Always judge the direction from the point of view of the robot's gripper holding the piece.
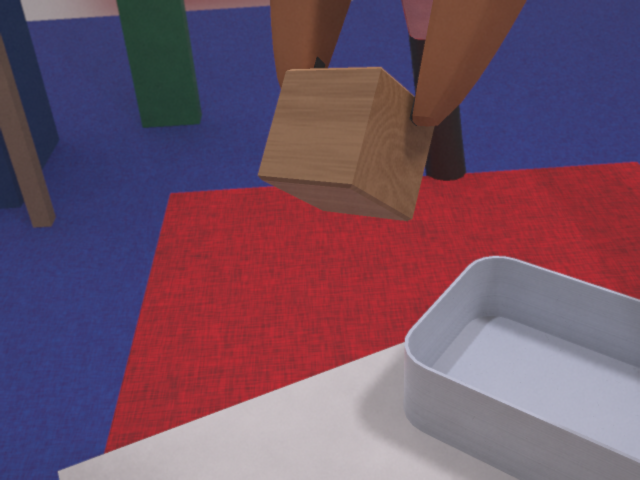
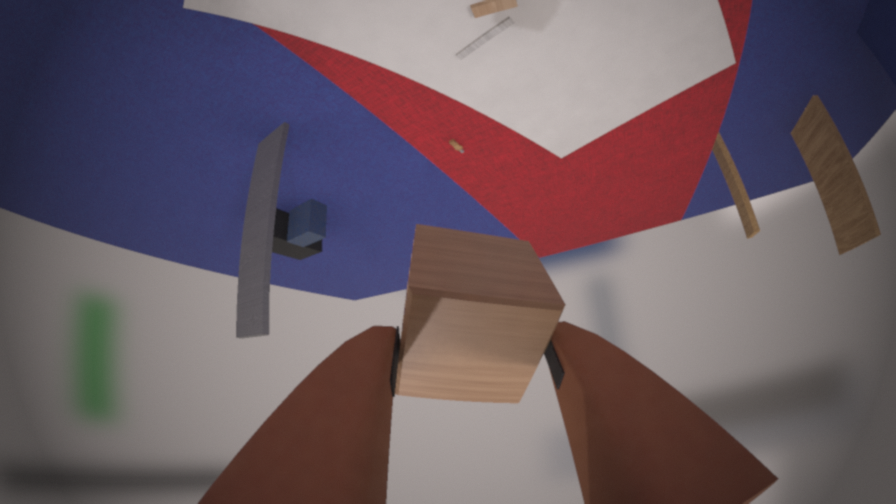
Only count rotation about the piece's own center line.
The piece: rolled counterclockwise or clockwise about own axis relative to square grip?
Clockwise
